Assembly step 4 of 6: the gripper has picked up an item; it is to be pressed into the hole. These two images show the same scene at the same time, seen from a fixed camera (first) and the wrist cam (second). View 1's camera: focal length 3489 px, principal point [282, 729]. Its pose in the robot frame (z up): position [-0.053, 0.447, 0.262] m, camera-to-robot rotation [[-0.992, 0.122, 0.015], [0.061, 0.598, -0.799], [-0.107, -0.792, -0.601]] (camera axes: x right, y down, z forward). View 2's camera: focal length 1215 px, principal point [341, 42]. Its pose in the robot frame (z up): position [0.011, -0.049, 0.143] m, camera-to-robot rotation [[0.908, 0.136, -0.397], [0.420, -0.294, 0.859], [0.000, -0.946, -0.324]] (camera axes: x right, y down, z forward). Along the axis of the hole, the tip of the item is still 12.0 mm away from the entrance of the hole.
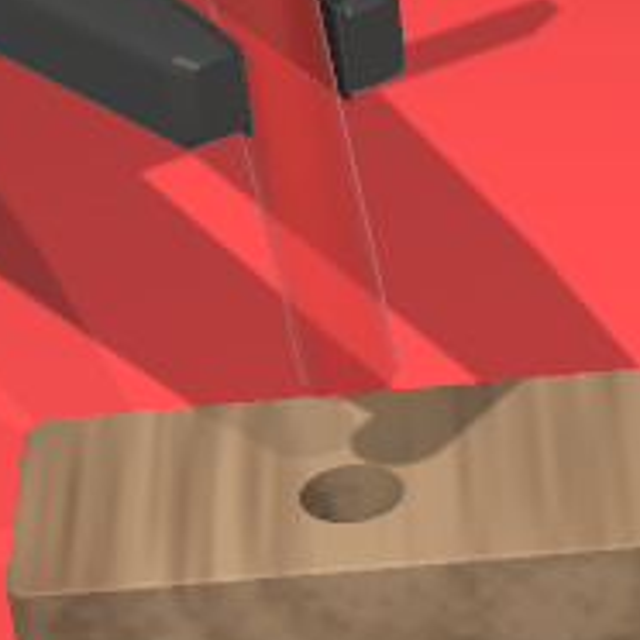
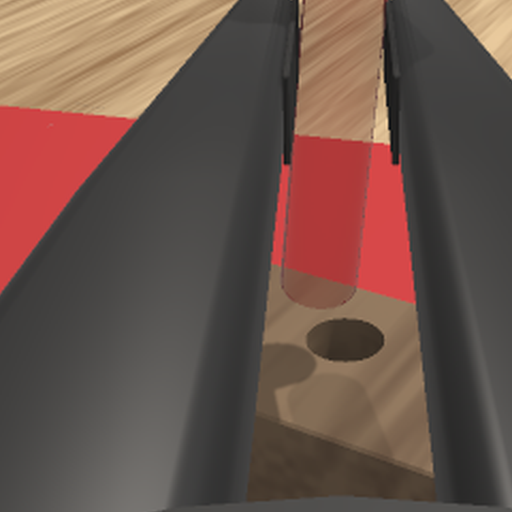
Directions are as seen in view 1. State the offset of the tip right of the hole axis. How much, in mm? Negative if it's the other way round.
+1.5
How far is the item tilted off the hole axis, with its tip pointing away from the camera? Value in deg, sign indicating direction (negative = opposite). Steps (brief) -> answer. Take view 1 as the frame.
Tip at [352, 377]
30 mm back along its center line: [298, 150]
If it were straight, that would be at [326, 148]
The difference has a component of 2.6 px away from the camera
At about 4.2 px/mm, that's 2.6 / 4.2 = 0.6 mm
Its tail end leans asin(0.6 / 30) = 1° that way, so its tip points towards the camera
So: -1
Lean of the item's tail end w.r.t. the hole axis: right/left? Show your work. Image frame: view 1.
Tip at [352, 377]
30 mm back along its center line: [298, 150]
If it were straight, that would be at [326, 148]
The difference has a component of 28.3 px left
At about 8.95 px/mm, that's 28.3 / 8.95 = 3.2 mm
Its tail end leans asin(3.2 / 30) = 6° that way, so its tip points right
So: left
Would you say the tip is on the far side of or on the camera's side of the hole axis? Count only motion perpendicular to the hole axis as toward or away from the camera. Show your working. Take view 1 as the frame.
View 1: tip at [352, 377], hole at [351, 493]
View 2: tip at [318, 288], hole at [345, 339]
Let g be the gap along the axis, d the offset away from view 1's camera, and s the offset to the right in view 1
s ≈ 1.5 mm
In view 1 it looks 13.4 mm out along the axis: 0.84 g + 0.55 d = 13.4
In view 2 it looks 7.5 mm out along the axis: 0.84 g - 0.49 d + 0.23 s = 7.5
Solving: g = 12.0 mm, d = 6.0 mm
So: far side
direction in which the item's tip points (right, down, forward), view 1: [0.21, 0.79, 0.58]
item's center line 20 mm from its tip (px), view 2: [329, 172]
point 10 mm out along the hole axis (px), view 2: [345, 283]
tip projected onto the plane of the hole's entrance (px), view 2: [318, 357]
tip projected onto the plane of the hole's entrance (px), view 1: [361, 463]
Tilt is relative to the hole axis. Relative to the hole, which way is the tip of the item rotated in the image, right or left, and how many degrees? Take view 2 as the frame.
Left, 5 degrees
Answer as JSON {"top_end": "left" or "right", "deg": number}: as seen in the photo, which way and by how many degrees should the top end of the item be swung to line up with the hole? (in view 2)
{"top_end": "left", "deg": 5}
